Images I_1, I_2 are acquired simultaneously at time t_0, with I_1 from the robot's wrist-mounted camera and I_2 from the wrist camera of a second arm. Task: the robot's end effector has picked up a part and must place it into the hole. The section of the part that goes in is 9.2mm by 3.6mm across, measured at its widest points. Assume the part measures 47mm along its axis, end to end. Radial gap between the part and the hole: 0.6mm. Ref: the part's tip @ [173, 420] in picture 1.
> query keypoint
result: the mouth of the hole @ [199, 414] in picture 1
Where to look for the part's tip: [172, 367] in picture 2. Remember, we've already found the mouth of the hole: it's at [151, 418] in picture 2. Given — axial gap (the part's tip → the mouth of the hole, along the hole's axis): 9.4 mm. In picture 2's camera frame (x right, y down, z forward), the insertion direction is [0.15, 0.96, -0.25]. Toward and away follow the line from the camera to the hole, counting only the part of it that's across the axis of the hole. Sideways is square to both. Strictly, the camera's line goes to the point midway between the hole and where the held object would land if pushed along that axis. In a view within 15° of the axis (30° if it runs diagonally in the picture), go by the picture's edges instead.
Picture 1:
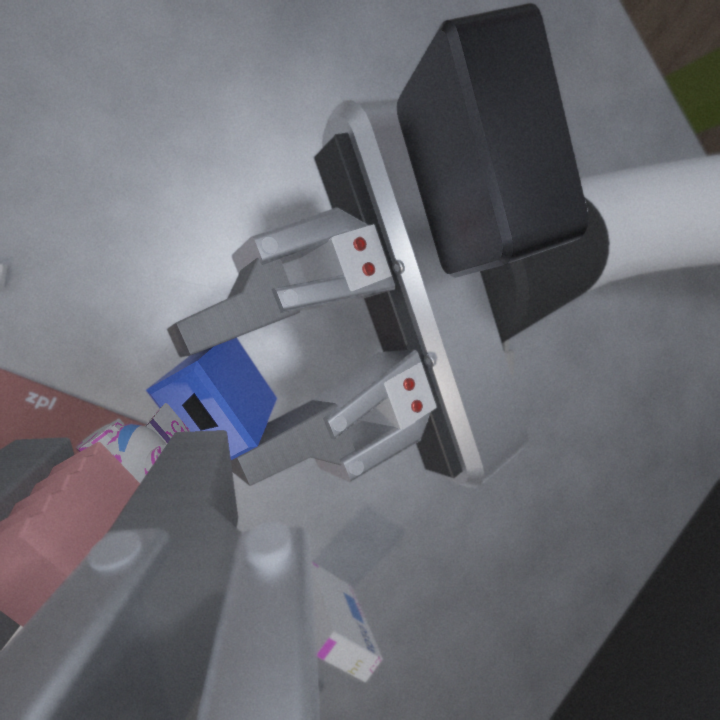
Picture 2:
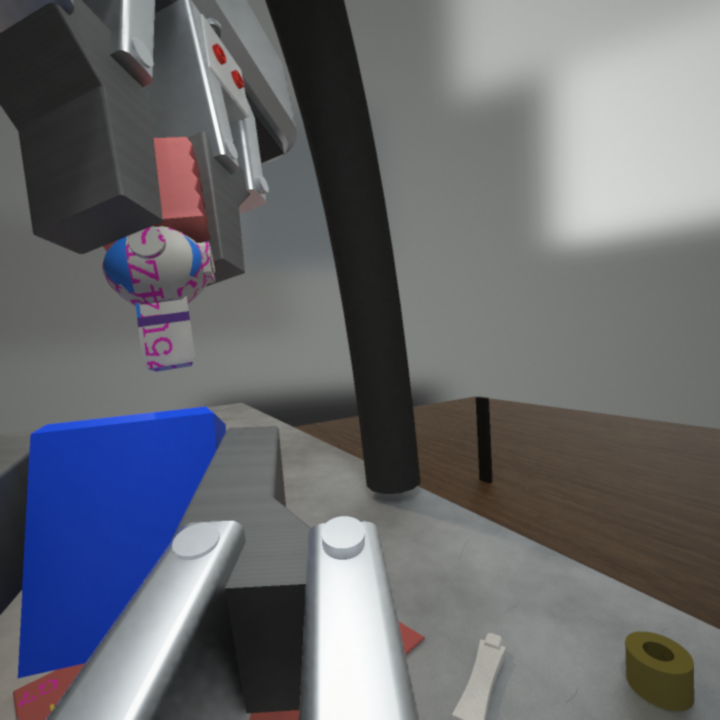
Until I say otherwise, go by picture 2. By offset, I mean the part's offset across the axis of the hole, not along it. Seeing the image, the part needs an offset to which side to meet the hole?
The left

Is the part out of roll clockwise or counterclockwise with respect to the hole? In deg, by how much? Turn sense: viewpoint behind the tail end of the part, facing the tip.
Counterclockwise, 0.4°

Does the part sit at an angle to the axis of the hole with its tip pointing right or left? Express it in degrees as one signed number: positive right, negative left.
5.0
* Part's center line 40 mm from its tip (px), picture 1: [78, 561]
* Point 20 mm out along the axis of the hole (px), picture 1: [165, 454]
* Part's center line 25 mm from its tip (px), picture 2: [156, 248]
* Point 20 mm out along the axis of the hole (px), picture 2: [149, 315]
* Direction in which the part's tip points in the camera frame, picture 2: [0.22, 0.96, -0.20]
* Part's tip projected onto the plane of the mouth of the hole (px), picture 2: [174, 416]
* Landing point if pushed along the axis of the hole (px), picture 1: [188, 403]
